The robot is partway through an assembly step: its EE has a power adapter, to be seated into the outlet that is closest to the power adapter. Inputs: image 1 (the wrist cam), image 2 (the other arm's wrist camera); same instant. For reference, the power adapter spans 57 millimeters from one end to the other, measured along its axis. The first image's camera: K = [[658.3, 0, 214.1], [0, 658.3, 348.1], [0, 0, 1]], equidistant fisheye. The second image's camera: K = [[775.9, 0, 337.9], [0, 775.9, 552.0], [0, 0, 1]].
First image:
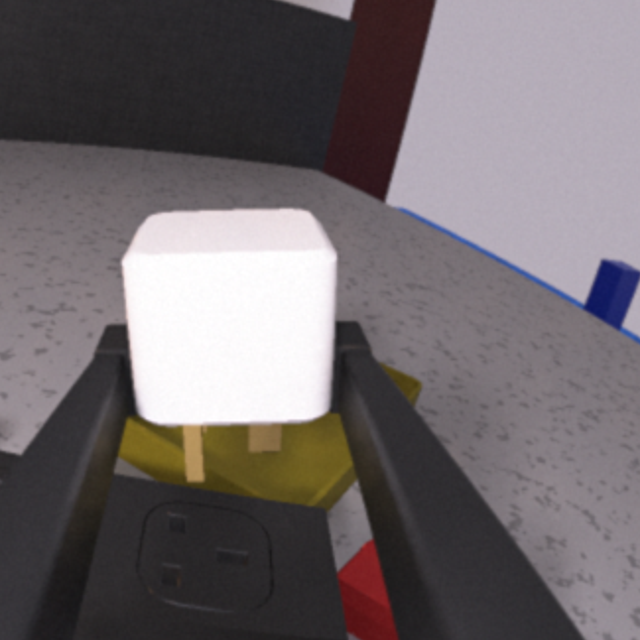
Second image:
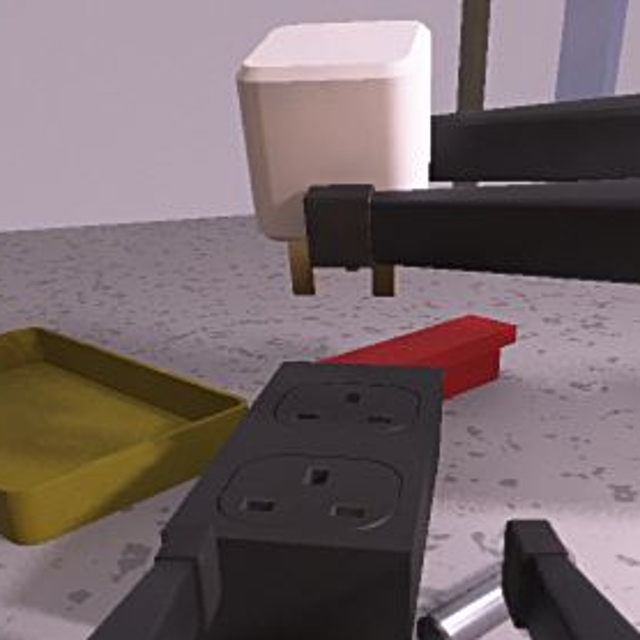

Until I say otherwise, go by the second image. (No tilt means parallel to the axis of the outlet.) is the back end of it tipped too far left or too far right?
left

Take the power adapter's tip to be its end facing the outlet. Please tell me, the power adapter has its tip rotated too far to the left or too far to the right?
Too far to the right.

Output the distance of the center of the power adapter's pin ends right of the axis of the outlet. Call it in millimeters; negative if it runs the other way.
1.1

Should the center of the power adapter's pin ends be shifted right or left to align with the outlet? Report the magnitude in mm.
left, 1.1 mm

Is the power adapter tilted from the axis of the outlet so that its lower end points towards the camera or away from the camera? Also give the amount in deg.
away, 13 deg

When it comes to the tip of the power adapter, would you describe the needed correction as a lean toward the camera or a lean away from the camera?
Toward

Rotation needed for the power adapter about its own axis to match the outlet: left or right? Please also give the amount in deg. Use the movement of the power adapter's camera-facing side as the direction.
0 deg

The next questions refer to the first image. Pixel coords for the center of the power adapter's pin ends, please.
(235, 449)

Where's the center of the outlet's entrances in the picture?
(206, 553)

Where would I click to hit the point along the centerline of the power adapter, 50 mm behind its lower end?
(230, 260)

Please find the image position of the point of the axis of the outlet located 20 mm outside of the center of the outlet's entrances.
(220, 501)

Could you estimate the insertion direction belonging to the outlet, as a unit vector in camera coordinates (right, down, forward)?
[-0.19, 0.88, 0.43]

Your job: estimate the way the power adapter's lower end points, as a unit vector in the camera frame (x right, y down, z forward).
[0.04, 0.91, 0.42]

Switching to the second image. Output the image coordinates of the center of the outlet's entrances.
(348, 405)

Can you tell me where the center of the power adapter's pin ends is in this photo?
(350, 277)

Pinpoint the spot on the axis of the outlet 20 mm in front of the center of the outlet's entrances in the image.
(347, 341)

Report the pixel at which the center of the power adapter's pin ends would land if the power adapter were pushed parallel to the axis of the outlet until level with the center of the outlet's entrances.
(351, 405)

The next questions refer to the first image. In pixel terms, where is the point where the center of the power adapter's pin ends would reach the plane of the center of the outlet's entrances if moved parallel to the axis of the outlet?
(207, 555)
